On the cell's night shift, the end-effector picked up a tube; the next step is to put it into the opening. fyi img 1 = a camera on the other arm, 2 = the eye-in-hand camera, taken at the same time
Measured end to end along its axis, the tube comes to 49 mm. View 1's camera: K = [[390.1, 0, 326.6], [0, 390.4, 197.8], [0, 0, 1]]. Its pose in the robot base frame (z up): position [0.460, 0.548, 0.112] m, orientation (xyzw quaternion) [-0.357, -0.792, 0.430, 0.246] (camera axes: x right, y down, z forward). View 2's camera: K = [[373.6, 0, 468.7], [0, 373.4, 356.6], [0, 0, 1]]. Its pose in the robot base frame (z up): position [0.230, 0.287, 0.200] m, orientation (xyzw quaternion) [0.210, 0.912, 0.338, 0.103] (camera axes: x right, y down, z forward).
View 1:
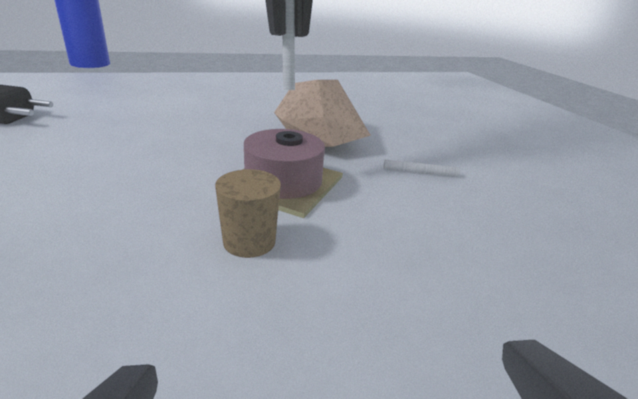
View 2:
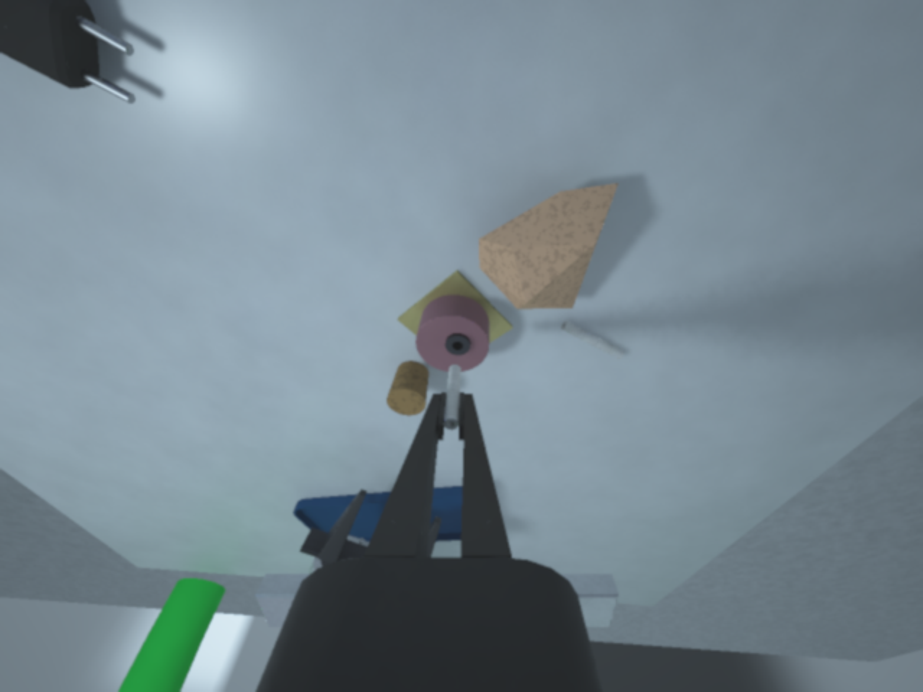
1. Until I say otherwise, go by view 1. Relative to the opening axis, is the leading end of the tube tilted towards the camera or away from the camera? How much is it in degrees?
Towards, 15°

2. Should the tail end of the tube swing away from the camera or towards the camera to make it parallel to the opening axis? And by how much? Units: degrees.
Towards, 15°

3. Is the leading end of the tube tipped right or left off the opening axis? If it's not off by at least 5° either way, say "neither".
neither

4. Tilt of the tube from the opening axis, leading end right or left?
Right

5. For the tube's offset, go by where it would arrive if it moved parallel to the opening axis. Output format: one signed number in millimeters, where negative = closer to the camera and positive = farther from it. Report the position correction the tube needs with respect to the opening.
-3.6

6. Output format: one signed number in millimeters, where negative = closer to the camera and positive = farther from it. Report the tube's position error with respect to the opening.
3.6

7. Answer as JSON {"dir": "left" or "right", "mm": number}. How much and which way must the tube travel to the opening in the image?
{"dir": "right", "mm": 1.0}
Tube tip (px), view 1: (289, 89)
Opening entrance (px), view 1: (289, 135)
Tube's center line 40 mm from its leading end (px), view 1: (288, 8)
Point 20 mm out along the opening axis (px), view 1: (290, 100)
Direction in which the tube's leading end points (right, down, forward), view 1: [-0.01, 0.96, 0.28]
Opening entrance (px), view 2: (457, 345)
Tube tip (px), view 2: (454, 369)
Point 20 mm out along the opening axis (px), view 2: (455, 368)
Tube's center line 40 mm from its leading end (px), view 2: (451, 412)
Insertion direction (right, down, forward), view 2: [0.05, -0.66, 0.75]
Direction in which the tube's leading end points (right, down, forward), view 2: [0.00, -0.44, 0.90]
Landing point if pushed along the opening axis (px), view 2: (458, 341)
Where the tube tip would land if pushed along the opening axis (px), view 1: (287, 133)
